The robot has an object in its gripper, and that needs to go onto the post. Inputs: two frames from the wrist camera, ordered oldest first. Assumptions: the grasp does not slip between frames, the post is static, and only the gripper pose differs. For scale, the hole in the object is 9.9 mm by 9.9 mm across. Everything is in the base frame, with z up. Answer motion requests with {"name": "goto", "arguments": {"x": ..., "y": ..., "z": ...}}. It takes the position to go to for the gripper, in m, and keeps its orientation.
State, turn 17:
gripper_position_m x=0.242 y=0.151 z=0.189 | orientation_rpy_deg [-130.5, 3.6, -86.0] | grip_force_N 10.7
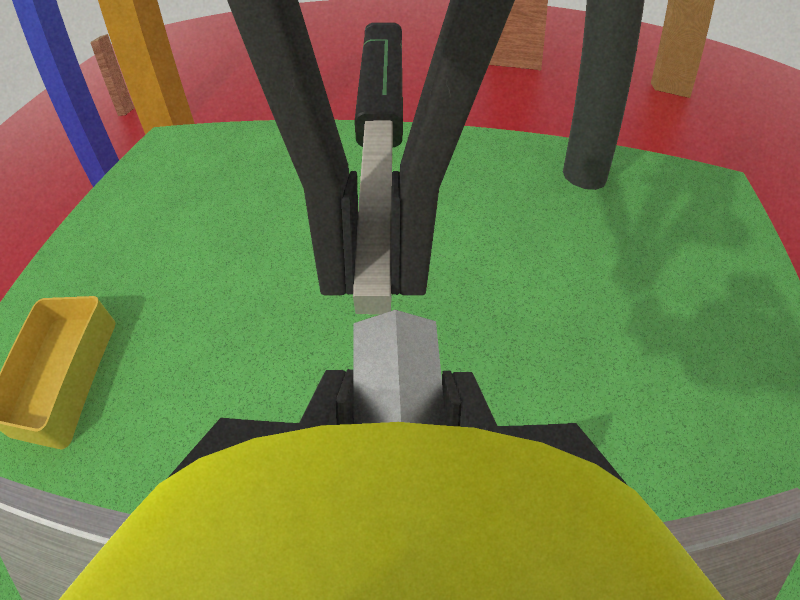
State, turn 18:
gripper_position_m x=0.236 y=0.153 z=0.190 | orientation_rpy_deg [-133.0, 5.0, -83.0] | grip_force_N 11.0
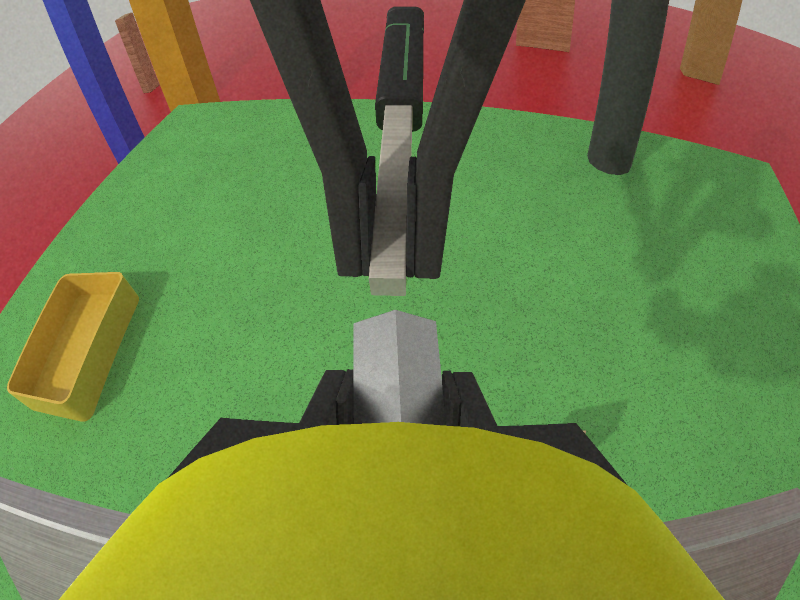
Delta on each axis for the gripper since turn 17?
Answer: x=-0.006 y=0.002 z=0.001

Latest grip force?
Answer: 11.0 N
